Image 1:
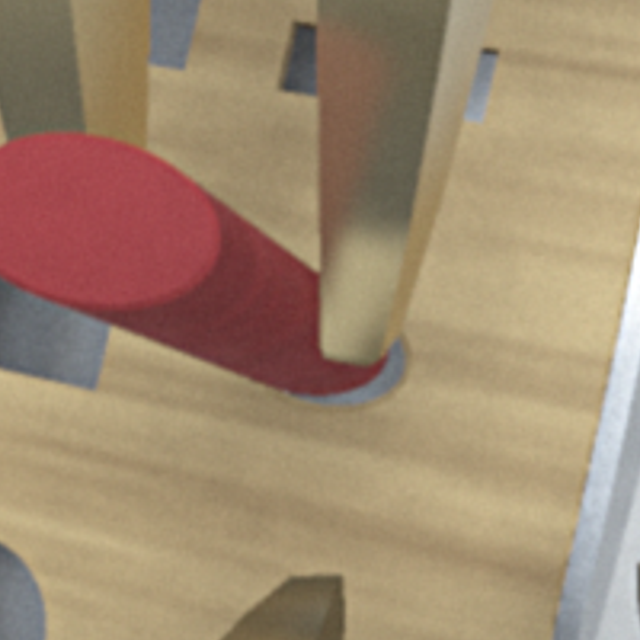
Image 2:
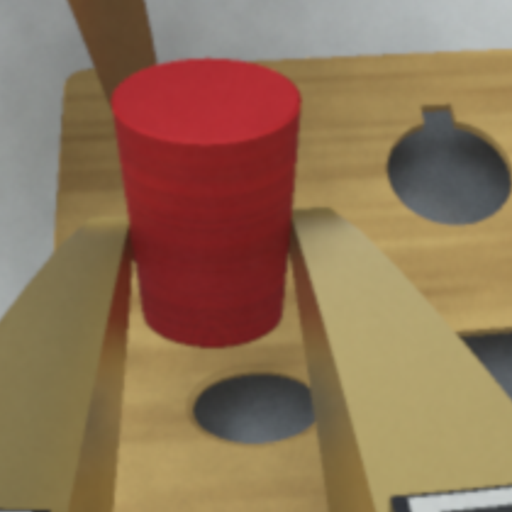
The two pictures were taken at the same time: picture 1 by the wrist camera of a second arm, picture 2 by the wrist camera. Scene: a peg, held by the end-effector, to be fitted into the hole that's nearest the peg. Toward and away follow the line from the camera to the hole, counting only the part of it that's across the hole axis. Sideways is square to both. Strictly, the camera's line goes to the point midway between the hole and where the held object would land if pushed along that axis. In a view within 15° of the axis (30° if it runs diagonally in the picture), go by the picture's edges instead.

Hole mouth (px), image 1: (321, 350)
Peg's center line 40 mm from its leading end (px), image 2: (207, 121)

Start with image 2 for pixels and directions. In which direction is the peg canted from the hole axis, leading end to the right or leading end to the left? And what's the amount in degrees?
0 degrees

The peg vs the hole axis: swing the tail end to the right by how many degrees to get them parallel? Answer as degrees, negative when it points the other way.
0
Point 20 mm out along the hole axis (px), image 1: (265, 323)

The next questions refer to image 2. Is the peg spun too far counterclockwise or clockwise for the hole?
Clockwise

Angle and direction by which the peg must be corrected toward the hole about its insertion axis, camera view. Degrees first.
3° counterclockwise
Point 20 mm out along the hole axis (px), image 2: (260, 345)
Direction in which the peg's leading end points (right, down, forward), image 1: [0.24, 0.10, 0.97]

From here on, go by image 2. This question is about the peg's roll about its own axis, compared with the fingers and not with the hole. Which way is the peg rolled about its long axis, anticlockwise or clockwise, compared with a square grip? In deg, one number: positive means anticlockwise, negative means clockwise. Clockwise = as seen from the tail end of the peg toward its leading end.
-3
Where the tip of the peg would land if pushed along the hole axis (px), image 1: (370, 372)
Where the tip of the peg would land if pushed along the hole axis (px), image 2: (215, 398)
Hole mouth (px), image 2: (257, 404)
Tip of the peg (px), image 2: (212, 312)

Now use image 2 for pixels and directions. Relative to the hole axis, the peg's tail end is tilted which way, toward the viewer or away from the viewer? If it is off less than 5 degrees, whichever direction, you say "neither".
neither
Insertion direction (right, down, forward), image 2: [0.09, 0.65, 0.75]
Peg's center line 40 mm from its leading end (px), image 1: (108, 234)
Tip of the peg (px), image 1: (297, 336)

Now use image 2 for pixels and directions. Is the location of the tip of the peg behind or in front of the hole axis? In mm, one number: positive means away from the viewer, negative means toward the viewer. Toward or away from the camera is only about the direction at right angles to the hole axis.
+1.0
